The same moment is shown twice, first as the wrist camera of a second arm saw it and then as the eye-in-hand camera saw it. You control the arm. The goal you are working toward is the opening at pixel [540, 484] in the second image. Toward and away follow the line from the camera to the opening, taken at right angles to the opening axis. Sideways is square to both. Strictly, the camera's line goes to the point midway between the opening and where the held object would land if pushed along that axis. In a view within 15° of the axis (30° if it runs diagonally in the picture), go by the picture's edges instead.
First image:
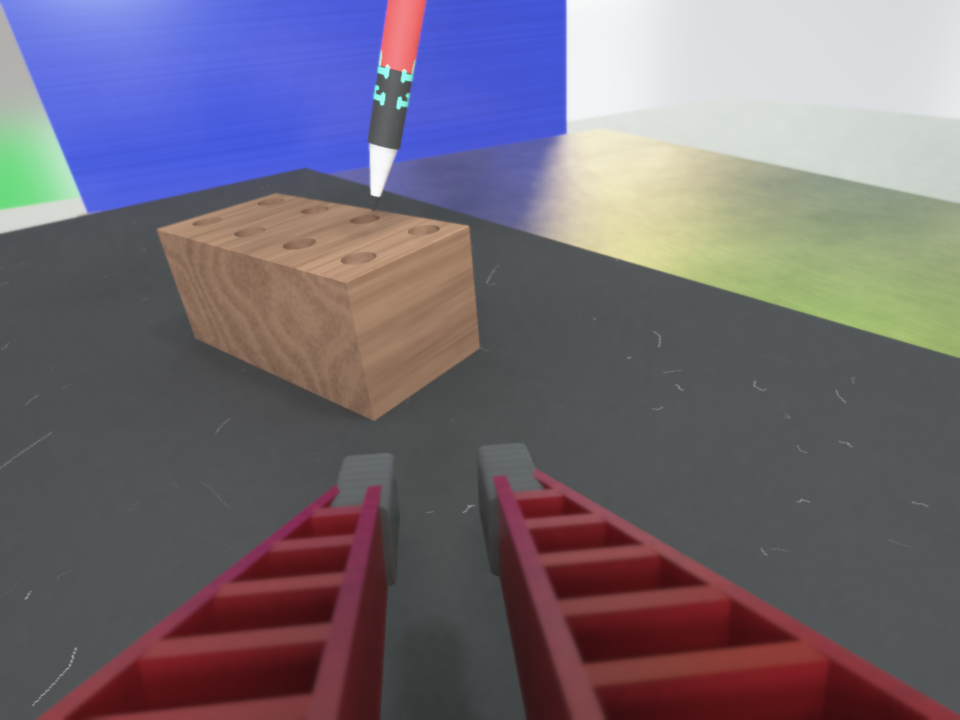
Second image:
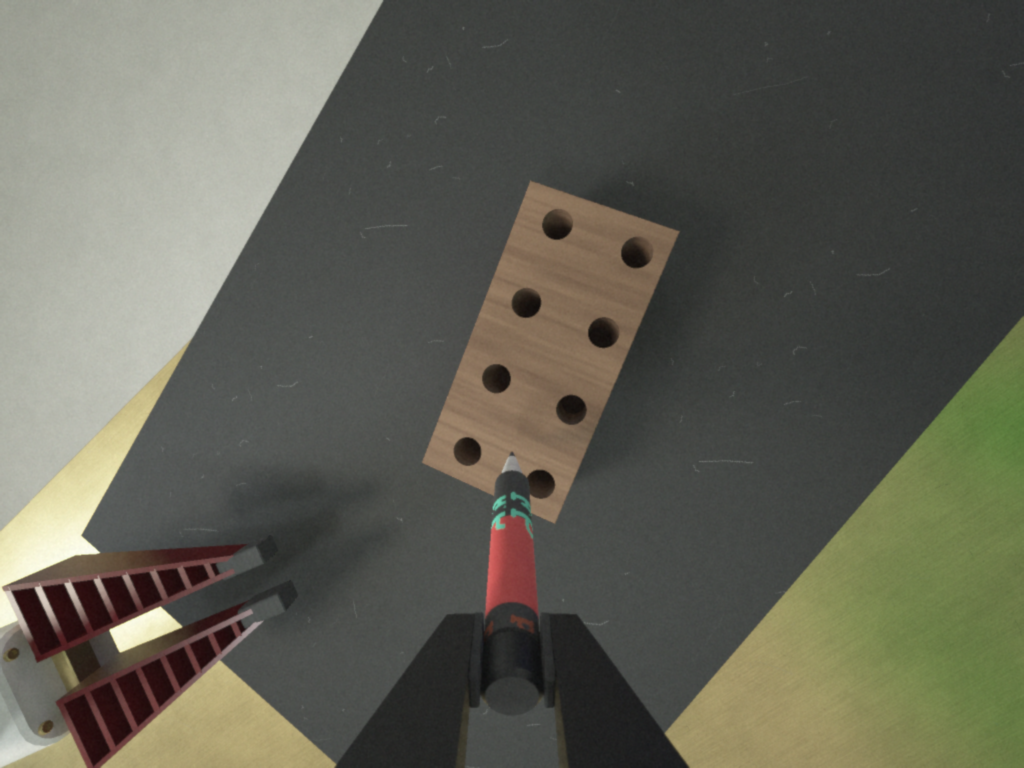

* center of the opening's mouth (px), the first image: (423, 230)
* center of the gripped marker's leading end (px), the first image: (373, 210)
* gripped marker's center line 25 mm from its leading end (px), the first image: (384, 140)
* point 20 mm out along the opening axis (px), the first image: (417, 176)
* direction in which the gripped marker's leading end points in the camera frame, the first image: [-0.24, 0.88, 0.42]
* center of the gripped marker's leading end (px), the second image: (512, 452)
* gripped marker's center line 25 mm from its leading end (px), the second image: (512, 487)
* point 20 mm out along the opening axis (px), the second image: (534, 499)
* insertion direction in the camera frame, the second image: [0.16, -0.04, 0.99]
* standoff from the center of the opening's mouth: 10.4 mm
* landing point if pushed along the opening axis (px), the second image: (516, 447)
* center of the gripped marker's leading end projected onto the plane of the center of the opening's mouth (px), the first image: (377, 238)
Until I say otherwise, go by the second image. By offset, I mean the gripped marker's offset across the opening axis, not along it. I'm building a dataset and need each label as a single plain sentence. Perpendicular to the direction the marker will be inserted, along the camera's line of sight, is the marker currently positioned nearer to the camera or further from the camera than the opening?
It is positioned nearer to the camera.
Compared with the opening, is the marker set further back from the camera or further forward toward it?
Further forward
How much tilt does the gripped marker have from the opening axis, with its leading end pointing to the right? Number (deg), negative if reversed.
-16
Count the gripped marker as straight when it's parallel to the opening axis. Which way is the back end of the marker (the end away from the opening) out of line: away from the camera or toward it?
Away from the camera
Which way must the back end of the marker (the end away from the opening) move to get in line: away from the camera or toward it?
Toward it
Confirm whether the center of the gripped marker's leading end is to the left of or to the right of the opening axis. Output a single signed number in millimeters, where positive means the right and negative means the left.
-15.8
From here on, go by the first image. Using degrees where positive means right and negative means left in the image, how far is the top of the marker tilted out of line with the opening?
18°
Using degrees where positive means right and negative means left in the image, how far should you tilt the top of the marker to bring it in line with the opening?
-18°
